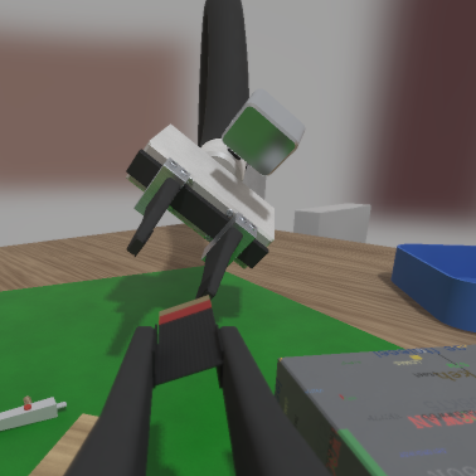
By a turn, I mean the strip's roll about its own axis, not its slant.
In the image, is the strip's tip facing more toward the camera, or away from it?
Away

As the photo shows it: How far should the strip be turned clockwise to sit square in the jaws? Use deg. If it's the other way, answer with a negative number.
20
